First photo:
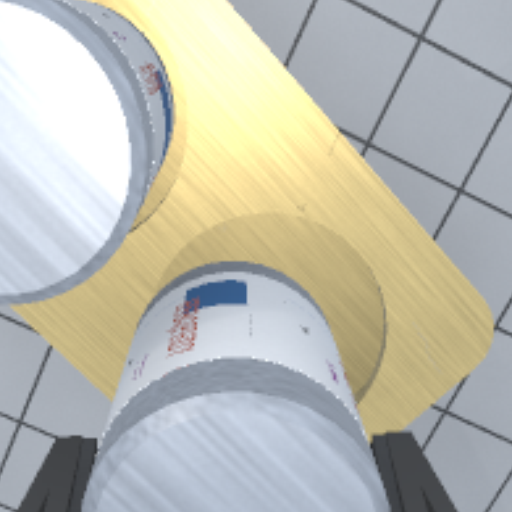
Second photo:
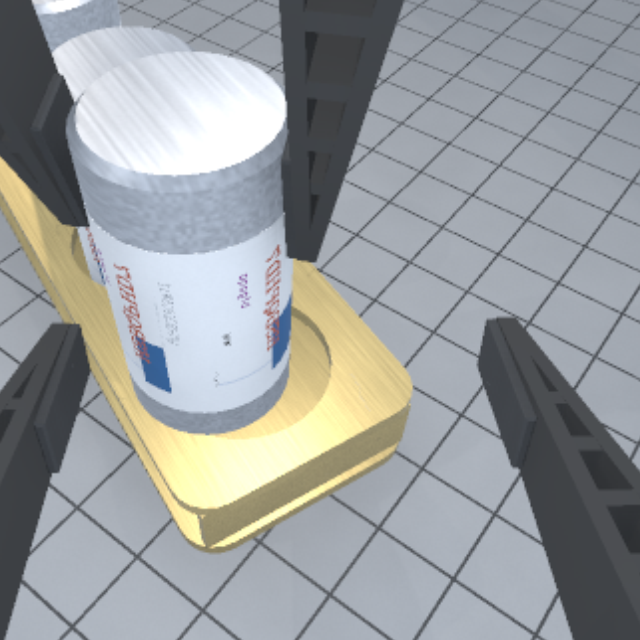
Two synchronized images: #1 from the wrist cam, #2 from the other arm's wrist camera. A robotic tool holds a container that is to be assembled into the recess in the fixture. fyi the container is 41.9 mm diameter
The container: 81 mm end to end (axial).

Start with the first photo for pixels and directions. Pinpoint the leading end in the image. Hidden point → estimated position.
(232, 360)
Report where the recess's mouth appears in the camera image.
(266, 335)
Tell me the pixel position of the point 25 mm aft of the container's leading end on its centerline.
(233, 401)
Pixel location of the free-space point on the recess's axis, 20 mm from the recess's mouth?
(270, 365)
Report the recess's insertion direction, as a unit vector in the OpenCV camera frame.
[0.01, -0.41, 0.91]
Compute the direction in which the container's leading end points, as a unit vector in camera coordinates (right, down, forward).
[0.01, -0.41, 0.91]
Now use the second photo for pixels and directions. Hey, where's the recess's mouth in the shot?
(241, 361)
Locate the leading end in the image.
(211, 371)
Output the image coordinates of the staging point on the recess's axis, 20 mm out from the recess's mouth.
(238, 313)
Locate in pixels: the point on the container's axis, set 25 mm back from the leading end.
(204, 310)
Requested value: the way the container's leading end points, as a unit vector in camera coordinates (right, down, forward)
[0.00, 0.61, 0.79]
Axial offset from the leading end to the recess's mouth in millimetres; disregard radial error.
0 mm
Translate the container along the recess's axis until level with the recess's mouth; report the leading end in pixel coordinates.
(211, 372)
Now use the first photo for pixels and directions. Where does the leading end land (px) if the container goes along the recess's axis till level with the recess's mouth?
(232, 360)
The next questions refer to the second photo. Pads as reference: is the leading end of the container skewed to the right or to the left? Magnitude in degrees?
0°
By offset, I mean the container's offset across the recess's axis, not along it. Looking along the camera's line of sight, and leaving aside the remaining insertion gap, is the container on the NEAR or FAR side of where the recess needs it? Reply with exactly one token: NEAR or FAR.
NEAR
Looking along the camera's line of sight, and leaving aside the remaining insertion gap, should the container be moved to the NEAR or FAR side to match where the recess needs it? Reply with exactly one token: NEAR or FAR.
FAR
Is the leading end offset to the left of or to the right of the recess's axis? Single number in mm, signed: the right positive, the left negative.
-8
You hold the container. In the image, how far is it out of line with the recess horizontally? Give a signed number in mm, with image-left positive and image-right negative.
+8 mm
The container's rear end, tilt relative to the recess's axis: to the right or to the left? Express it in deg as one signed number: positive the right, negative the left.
0
